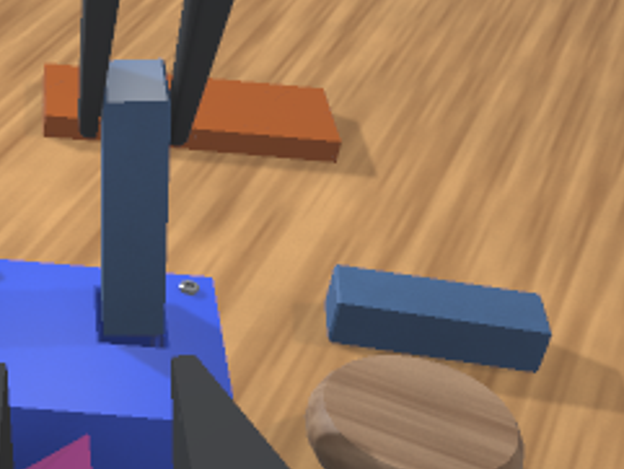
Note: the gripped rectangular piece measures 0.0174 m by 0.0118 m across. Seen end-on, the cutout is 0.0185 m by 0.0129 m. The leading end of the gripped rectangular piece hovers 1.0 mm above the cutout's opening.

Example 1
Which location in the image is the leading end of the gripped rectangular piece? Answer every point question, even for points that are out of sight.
(131, 311)

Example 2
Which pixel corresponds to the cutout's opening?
(130, 316)

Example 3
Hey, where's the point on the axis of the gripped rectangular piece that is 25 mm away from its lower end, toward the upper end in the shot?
(133, 206)

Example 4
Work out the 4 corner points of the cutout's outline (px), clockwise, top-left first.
(97, 288), (159, 293), (165, 346), (100, 340)

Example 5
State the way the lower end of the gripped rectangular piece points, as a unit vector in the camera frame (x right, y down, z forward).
[0.04, 0.79, 0.61]

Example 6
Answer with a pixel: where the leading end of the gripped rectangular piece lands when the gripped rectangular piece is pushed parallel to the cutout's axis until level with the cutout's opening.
(130, 315)

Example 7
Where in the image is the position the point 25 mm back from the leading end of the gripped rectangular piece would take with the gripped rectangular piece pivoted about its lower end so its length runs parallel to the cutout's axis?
(150, 205)

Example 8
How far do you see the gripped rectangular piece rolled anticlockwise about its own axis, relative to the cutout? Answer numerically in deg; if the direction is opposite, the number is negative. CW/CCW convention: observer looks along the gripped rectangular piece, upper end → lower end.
0

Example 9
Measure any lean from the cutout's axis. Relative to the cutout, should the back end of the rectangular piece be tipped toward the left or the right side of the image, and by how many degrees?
Toward the right side, 7 degrees

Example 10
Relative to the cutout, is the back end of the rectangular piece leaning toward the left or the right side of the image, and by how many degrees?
Toward the left side, 7 degrees

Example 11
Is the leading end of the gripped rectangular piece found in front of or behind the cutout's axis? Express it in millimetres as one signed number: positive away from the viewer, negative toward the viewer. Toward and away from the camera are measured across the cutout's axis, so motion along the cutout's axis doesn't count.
0.4
